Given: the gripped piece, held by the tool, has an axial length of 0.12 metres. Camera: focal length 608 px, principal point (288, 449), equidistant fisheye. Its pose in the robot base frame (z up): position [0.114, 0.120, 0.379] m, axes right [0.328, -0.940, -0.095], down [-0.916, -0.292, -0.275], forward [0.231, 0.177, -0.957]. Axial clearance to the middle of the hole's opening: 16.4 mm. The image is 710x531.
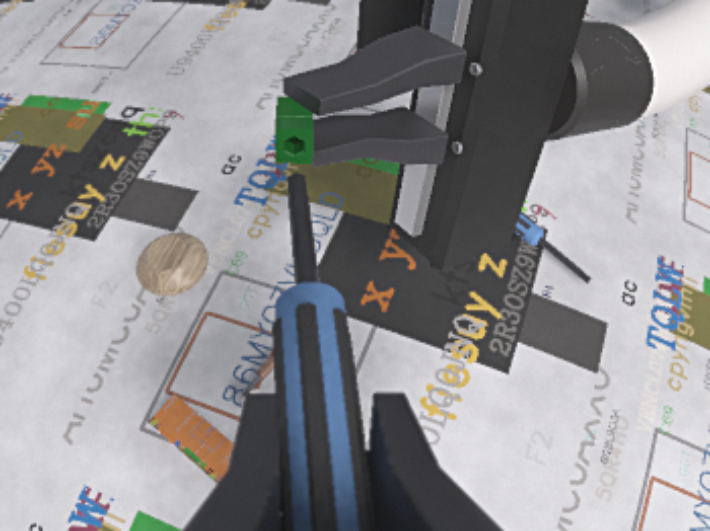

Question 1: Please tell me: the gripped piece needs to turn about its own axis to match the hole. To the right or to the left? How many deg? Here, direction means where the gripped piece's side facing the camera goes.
Hard to tell from this view: probably between 16 deg left and 14 deg right. I'd look again from closer, or from another side.

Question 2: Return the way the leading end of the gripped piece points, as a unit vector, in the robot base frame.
[0.89, 0.39, -0.25]

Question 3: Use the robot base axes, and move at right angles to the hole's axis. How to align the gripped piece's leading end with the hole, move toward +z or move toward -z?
+z

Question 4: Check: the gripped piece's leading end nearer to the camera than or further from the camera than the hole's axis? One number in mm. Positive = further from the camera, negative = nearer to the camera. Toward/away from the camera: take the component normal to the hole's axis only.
1.7

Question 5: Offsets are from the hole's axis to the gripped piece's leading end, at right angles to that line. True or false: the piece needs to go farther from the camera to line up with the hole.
False

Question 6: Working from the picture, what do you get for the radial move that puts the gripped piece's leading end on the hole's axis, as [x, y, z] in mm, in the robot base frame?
[0.2, 0.8, 1.7]
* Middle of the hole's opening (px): (294, 146)
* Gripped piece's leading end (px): (296, 179)
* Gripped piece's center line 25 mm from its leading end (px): (301, 232)
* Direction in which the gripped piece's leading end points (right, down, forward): [-0.05, -0.86, 0.51]
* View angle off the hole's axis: 30 deg
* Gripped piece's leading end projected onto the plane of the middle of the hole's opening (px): (296, 151)
